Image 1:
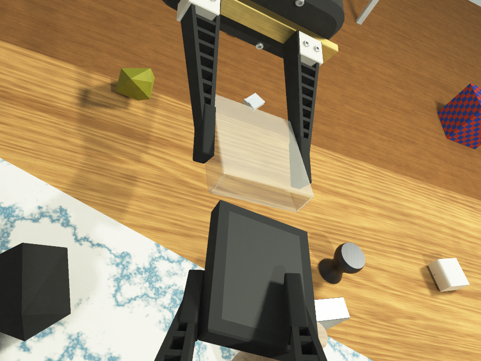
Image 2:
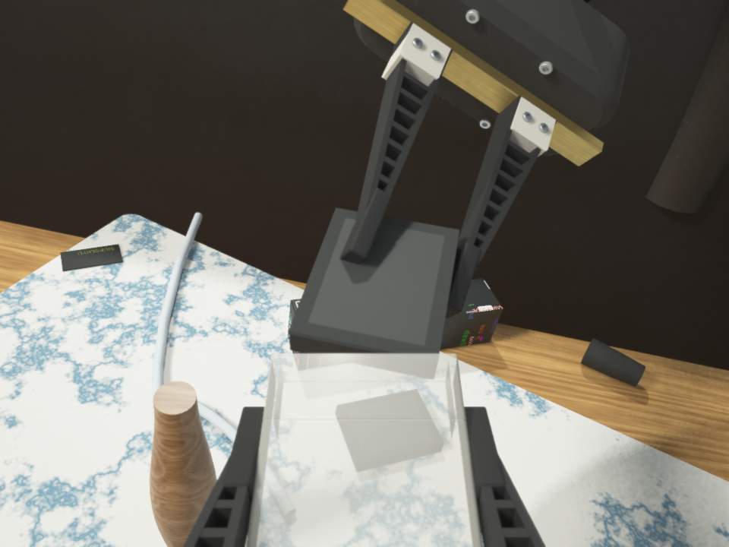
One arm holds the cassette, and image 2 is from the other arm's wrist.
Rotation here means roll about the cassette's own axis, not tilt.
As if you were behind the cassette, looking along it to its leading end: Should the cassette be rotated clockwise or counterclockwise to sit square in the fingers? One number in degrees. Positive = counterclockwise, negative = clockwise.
27

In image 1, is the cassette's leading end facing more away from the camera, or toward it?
away

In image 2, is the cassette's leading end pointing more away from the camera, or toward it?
toward

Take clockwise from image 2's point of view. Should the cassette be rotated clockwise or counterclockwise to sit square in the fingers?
clockwise

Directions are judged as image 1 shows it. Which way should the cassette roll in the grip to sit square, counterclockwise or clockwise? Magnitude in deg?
counterclockwise, 27 degrees

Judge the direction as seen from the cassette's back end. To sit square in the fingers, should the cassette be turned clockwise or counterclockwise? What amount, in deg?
counterclockwise, 27 degrees
